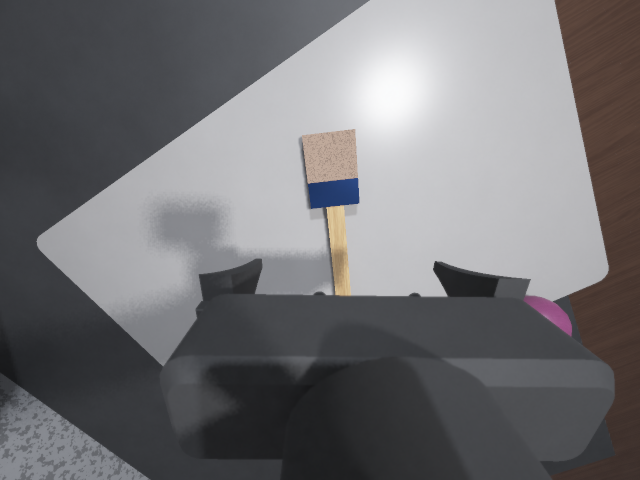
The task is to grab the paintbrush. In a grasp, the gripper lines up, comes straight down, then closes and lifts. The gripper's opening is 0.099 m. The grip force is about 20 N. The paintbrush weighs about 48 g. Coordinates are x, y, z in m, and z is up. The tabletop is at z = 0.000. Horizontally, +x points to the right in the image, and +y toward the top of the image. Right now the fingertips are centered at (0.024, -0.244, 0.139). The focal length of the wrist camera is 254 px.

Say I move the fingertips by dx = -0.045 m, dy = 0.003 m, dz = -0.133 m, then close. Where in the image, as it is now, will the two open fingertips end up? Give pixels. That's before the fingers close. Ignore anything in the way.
(245, 205) and (338, 207)

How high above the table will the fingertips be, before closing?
0.006 m

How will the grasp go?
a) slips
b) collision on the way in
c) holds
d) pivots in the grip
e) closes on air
b

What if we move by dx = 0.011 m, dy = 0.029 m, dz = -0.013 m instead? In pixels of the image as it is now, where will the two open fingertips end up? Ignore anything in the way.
(281, 208) and (450, 211)

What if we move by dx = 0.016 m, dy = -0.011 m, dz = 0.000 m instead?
(291, 280) and (457, 282)

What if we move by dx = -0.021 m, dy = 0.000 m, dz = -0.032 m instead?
(241, 242) and (384, 245)

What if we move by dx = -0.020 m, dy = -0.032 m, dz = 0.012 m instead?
(227, 321) and (398, 323)
